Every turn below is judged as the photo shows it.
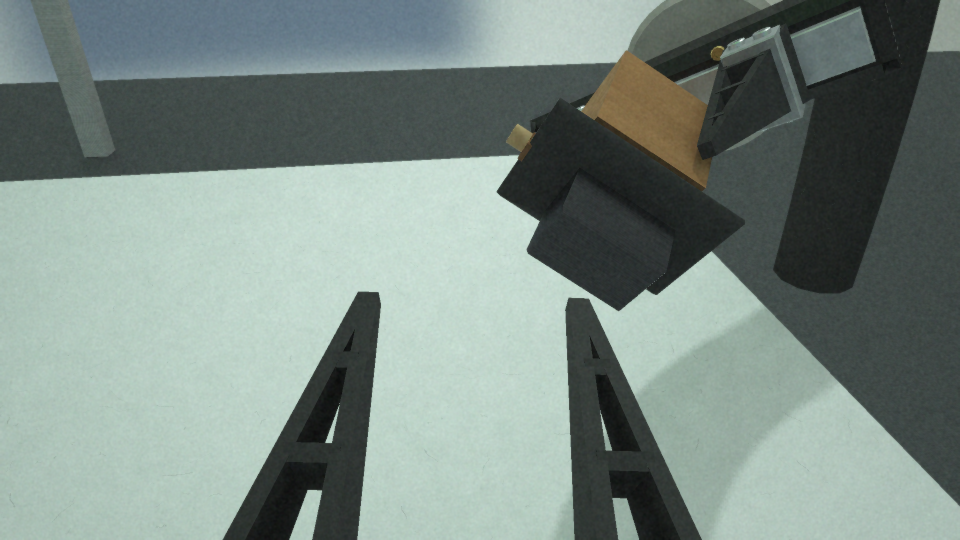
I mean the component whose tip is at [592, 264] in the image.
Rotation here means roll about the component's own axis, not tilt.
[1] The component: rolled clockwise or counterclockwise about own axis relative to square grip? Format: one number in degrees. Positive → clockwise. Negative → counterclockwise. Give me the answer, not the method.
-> -29

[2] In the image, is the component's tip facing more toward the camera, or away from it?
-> toward
